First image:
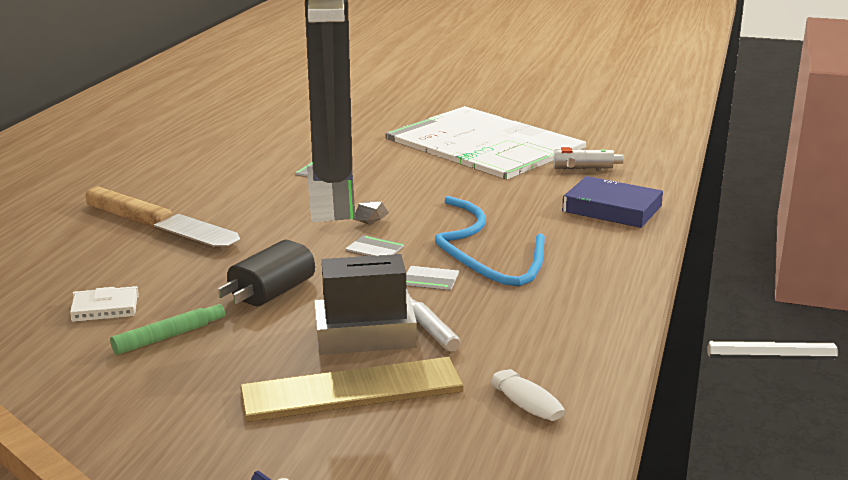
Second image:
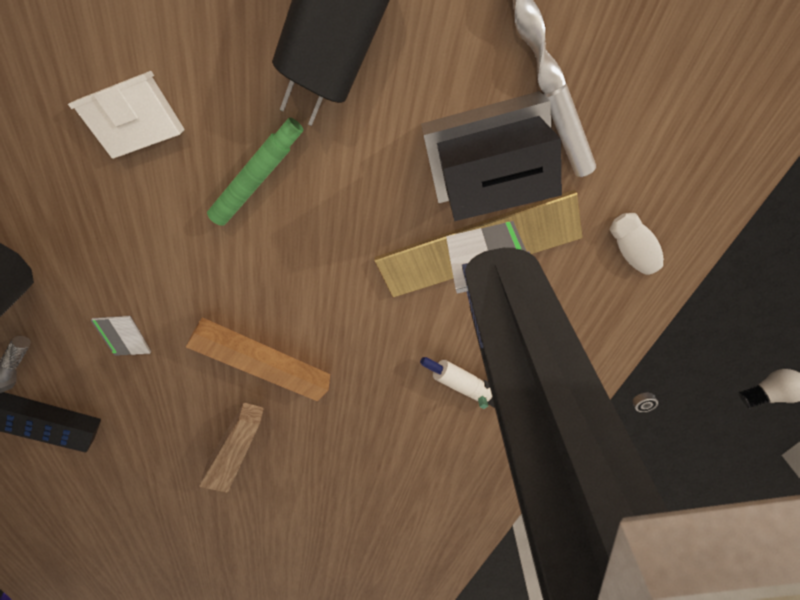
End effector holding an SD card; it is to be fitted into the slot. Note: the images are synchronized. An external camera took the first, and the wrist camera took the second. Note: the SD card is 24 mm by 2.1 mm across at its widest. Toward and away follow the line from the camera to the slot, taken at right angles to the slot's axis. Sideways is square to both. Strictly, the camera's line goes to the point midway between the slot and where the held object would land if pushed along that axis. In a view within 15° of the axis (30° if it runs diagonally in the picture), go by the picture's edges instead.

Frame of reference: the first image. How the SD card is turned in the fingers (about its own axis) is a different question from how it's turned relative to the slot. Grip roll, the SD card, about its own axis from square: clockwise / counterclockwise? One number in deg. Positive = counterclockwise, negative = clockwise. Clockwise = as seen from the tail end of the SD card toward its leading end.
4
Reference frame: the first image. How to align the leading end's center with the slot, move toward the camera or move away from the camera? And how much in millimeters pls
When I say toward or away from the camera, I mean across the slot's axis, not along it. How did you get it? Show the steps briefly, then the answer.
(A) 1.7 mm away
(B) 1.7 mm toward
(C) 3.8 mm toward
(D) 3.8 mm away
The first image: leading end at (333, 220), slot at (368, 264)
The second image: leading end at (479, 231), slot at (512, 177)
Let g be the gap along the axis, d the offset away from the first image's camera, and s the offset to the right in the first image
s ≈ -18.6 mm
In the first image it looks 24.7 mm out along the axis: 0.9 g + 0.44 d + 0.01 s = 24.7
In the second image it looks 10.3 mm out along the axis: 0.47 g - 0.81 d + 0.36 s = 10.3
Solving: g = 29.5 mm, d = -3.8 mm
So: D
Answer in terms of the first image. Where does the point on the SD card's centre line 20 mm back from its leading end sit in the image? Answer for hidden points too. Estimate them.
(330, 185)
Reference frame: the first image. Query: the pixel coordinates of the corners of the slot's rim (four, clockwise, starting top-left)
(346, 264), (390, 261), (391, 263), (347, 266)
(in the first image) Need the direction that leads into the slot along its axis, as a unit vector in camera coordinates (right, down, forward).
[0.01, 0.91, 0.42]
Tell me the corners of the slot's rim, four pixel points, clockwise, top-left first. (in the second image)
(481, 181), (543, 166), (543, 172), (482, 187)
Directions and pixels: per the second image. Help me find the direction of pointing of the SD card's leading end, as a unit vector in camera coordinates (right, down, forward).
[0.00, -0.61, 0.79]
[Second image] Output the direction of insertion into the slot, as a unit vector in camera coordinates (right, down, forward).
[-0.03, -0.63, 0.77]
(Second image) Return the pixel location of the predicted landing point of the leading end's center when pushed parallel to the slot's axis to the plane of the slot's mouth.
(467, 194)
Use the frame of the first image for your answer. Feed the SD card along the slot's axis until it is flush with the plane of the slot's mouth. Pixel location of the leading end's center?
(335, 268)
